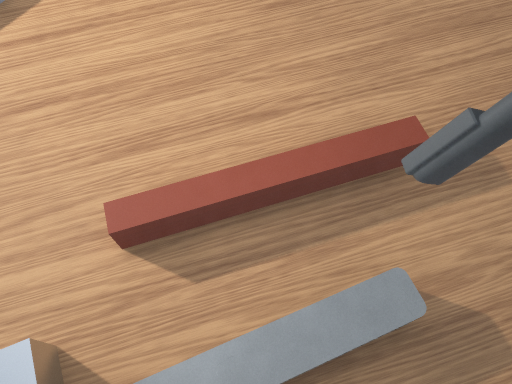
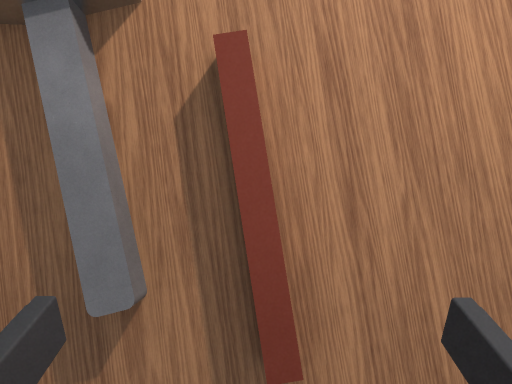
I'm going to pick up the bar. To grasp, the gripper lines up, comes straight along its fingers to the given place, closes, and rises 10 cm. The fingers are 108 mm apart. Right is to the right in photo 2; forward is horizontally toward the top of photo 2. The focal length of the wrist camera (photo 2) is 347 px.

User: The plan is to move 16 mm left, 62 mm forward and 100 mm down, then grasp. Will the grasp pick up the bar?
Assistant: Yes
